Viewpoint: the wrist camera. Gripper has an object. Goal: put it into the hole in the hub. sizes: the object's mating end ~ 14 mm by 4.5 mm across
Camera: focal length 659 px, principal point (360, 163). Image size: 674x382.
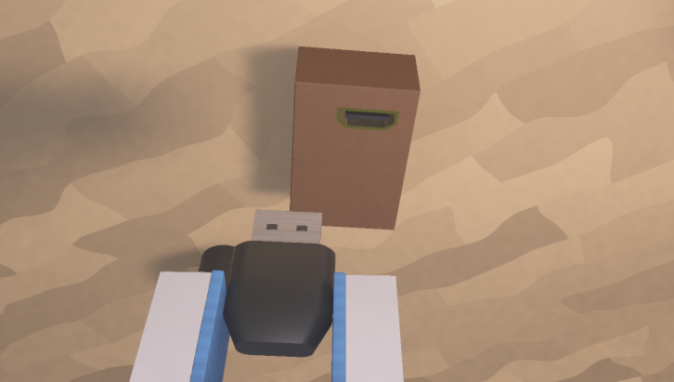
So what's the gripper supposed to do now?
Tilt the object's rear end 11 deg nearer to the camera, pivoting on its tip. Twist it 3 deg clockwise, as seen from its rear end. Move the object 17.6 mm to the right and 1.5 mm further from the camera. Then slide it straight in.
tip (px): (289, 216)
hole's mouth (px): (367, 119)
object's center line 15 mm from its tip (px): (282, 279)
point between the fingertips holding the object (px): (280, 299)
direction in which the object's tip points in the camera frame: [0.03, -0.78, 0.62]
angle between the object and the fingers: 12 deg
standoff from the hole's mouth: 37.6 mm
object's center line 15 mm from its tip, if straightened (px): (284, 270)
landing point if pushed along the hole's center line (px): (298, 112)
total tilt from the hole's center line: 12 deg
